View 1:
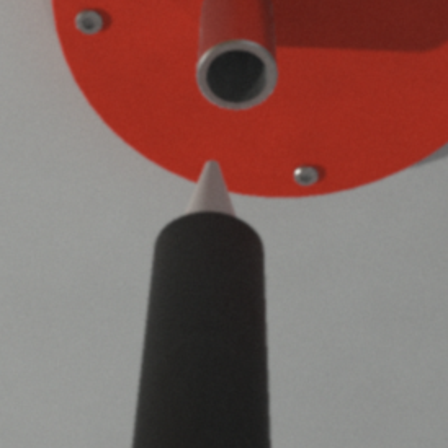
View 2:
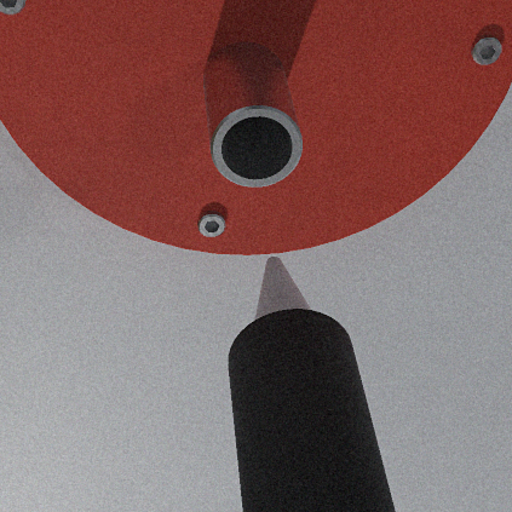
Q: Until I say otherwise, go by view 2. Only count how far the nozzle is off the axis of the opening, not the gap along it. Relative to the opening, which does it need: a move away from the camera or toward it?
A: toward
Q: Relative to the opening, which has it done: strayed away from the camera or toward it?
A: away
